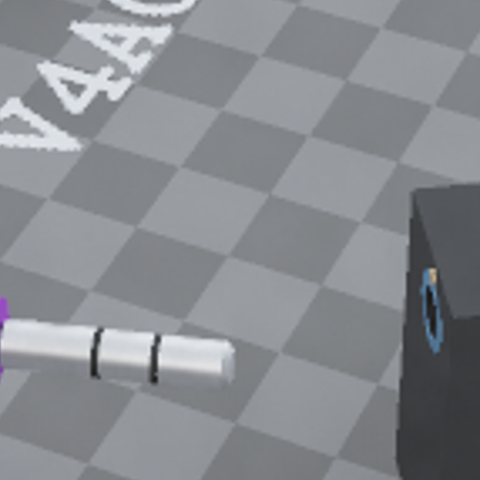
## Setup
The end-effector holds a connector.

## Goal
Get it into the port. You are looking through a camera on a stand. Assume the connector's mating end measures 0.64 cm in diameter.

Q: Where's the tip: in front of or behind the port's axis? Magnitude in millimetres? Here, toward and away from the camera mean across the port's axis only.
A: Hard to tell from this view: probably between 1.0 mm in front and 9.0 mm behind. I'd look again from closer, or from another side.
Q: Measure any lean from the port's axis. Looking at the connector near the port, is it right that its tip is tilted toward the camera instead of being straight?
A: Yes
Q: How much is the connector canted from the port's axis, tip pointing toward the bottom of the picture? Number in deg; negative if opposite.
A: +12
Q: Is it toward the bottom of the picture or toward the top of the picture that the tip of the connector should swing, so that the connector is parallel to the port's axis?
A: Up
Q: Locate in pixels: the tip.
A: (232, 366)
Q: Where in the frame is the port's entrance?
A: (431, 311)
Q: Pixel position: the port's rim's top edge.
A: (428, 285)
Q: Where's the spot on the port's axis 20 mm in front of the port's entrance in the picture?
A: (274, 329)
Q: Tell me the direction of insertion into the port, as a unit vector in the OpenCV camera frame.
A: [0.98, -0.10, 0.15]
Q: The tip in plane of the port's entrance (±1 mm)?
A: No
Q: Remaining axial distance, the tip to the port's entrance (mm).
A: 25.2 mm
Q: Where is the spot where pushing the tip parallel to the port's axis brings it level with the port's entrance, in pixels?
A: (428, 344)
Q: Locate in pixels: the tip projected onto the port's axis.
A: (232, 334)
